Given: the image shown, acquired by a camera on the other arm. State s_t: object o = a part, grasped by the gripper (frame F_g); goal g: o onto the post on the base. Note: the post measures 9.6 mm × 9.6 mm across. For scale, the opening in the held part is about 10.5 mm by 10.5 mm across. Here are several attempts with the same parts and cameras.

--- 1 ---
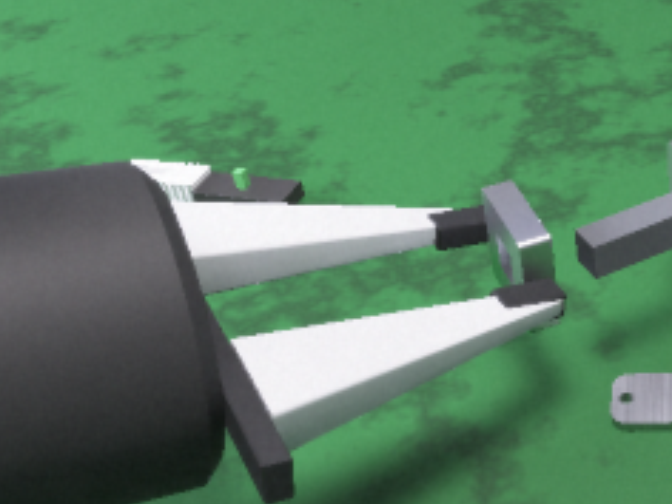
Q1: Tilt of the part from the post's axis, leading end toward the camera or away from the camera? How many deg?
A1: toward, 6°

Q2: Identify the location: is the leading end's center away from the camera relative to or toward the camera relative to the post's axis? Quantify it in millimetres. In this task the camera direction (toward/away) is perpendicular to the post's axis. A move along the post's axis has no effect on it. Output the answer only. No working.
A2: away, 7.6 mm

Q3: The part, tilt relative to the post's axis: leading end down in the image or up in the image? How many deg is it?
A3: down, 4°
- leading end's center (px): (536, 252)
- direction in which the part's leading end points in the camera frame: [0.92, -0.31, 0.26]

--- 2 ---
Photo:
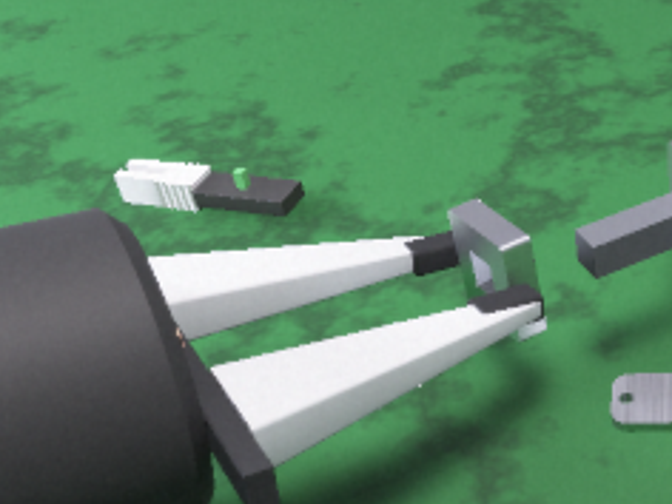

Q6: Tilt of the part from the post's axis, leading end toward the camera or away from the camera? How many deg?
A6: away, 3°

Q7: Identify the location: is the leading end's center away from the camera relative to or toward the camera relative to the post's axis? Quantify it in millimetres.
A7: away, 12.3 mm

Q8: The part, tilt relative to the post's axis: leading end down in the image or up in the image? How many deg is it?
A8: up, 3°
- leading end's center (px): (511, 263)
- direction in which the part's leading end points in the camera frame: [0.82, -0.42, 0.38]

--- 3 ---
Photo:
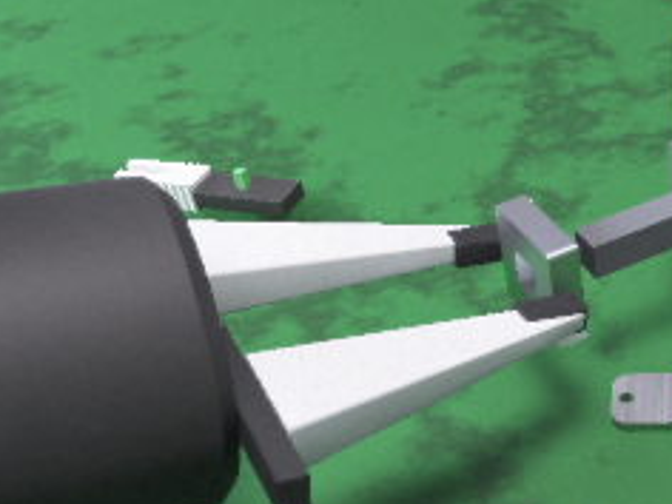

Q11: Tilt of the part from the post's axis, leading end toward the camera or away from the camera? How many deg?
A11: 0°

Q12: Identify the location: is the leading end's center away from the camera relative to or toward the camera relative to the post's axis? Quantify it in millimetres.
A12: 0.0 mm

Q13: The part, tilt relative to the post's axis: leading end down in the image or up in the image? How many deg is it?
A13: 0°
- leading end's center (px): (556, 266)
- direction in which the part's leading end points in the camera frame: [0.86, -0.38, 0.34]

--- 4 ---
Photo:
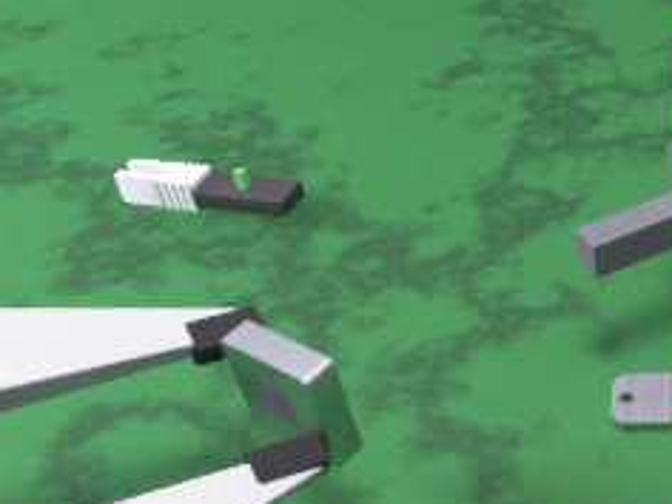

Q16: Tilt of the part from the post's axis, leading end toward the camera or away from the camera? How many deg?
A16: away, 18°

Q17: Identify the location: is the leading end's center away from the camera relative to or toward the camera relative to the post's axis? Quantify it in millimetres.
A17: toward, 1.2 mm

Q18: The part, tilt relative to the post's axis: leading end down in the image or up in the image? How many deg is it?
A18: up, 17°
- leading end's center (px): (306, 383)
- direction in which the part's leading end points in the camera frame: [0.57, -0.61, 0.55]
